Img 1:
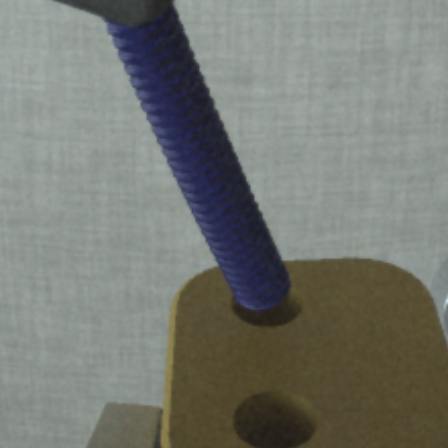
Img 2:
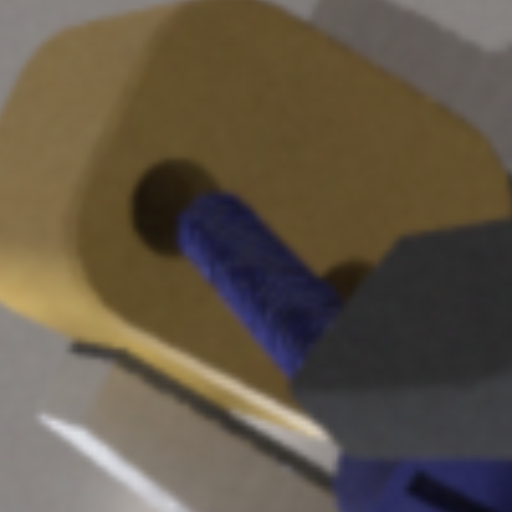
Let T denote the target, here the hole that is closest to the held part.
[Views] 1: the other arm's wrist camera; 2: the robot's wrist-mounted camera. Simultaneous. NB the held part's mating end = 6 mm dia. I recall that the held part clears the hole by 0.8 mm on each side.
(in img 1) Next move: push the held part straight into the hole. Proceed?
No. Tilt the held part's rear end 17° to the right and 7° further from the camera, pivoting on its tip. Shift the held part 2.0 mm further from the camera. Then guide it straight in.
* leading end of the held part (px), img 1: (263,289)
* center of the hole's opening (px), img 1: (267,302)
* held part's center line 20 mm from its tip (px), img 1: (199,153)
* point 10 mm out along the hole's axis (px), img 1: (268,233)
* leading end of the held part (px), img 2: (215,227)
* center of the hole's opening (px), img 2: (177,208)
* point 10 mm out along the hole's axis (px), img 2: (226,211)
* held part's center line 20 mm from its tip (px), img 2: (308,332)
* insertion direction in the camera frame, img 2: [-0.22, -0.13, 0.97]
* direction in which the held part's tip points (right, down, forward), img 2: [-0.17, -0.43, 0.89]
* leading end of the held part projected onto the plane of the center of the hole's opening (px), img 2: (197,226)
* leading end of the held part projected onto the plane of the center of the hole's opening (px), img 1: (263,315)
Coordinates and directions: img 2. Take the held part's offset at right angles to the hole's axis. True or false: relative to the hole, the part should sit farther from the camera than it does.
False
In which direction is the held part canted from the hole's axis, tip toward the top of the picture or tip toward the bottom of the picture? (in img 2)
up
